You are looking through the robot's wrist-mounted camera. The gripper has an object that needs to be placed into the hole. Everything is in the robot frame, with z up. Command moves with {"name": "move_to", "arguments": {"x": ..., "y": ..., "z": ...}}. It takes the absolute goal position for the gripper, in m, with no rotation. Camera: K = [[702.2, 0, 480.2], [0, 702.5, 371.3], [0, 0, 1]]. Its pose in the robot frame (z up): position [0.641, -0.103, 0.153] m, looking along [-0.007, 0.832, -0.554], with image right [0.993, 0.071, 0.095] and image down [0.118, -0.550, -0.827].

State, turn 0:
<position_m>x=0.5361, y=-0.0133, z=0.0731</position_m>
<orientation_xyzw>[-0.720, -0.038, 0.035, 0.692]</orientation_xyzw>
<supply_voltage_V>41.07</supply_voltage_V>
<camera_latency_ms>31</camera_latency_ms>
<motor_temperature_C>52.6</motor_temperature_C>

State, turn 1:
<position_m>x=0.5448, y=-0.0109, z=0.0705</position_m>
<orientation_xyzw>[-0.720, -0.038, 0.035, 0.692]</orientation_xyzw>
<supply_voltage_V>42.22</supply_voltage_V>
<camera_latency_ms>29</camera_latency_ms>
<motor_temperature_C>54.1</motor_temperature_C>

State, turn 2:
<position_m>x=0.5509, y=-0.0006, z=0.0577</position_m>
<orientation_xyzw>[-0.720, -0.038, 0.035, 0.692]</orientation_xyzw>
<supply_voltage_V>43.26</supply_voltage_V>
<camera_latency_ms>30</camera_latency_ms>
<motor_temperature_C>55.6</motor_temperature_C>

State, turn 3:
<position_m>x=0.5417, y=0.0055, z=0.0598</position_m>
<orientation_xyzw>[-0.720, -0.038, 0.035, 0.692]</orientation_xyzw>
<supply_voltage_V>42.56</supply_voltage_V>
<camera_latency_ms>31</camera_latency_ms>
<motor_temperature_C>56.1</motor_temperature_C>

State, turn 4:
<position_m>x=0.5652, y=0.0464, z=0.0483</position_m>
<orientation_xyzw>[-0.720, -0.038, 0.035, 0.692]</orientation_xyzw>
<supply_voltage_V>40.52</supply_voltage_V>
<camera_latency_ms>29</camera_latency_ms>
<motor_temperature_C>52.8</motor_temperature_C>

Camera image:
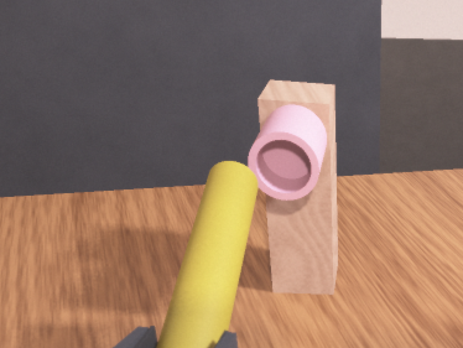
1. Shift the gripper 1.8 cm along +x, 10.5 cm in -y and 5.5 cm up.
{"name": "move_to", "arguments": {"x": 0.5832, "y": -0.0586, "z": 0.1033}}
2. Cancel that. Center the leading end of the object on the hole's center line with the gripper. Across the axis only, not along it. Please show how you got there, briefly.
Now at x=0.5652, y=0.0464, z=0.0483
Move by x=0.0152, y=0.0027, z=0.0028
x: 0.5652 + 0.0152 = 0.5804
y: 0.0464 + 0.0027 = 0.0491
z: 0.0483 + 0.0028 = 0.0511
Answer: {"name": "move_to", "arguments": {"x": 0.5804, "y": 0.0491, "z": 0.0511}}
